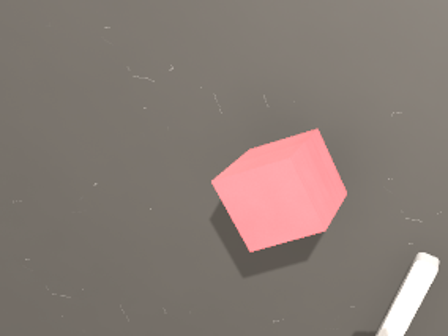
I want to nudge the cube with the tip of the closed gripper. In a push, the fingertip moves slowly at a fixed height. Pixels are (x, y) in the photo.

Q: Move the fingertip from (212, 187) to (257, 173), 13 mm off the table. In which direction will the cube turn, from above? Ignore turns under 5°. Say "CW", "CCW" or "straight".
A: CW
